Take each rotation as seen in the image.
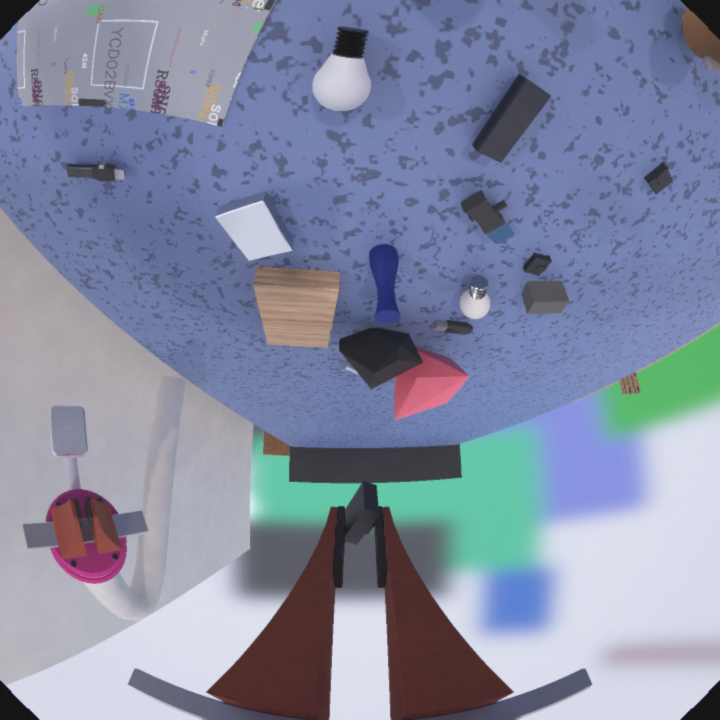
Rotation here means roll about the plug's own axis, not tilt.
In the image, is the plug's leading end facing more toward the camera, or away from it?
away
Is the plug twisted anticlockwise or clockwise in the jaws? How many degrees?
clockwise, 24°
